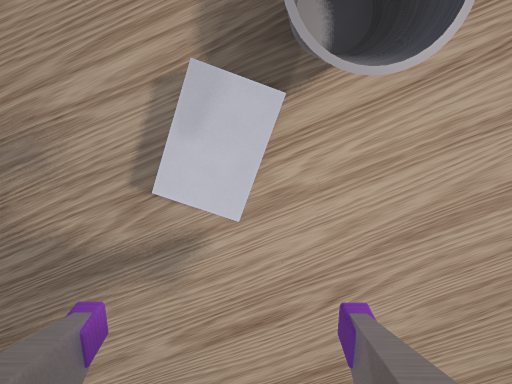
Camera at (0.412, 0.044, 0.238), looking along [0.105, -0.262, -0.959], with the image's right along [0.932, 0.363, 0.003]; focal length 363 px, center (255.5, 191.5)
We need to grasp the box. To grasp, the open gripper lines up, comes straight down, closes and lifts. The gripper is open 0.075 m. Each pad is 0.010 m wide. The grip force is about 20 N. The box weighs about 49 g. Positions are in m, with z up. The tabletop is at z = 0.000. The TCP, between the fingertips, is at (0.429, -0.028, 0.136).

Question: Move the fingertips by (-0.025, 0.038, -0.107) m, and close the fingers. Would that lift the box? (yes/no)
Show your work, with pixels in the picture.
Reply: Open fingertips: (155, 135) and (286, 136)
Their height above the table: 0.030 m
Way in: clear.
The fingers overlap it by 0.030 m from their tips.
Width at the pads: 0.055 m
Once gripped, the pads press on it about 10° from head-on.
Weight: about 49 g
Center of mass: (221, 136), 0.001 m horizontally from the middle of where it's gripped
The pads can hold that.
Answer: yes

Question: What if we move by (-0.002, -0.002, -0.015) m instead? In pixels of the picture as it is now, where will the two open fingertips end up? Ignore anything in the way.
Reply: (117, 295) and (323, 296)

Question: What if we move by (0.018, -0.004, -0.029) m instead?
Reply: (176, 295) and (359, 295)
